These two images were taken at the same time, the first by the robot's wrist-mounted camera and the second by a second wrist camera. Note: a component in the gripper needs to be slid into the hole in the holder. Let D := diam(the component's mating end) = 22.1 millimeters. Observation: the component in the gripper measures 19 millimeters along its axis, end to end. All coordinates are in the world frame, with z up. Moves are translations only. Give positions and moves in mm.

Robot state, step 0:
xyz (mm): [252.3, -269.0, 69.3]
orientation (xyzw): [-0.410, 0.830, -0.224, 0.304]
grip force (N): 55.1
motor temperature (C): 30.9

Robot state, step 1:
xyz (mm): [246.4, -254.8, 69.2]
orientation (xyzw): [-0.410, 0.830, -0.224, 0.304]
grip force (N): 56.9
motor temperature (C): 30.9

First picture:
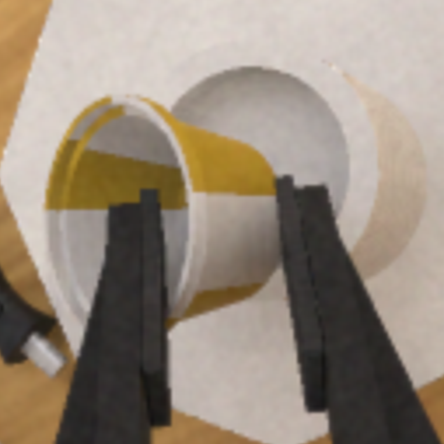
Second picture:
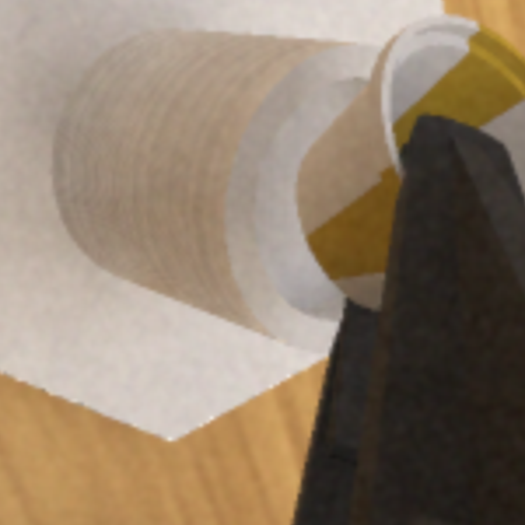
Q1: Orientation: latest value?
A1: [-0.410, 0.830, -0.224, 0.304]

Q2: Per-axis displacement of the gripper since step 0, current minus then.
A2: [-5.9, 14.2, -0.1]
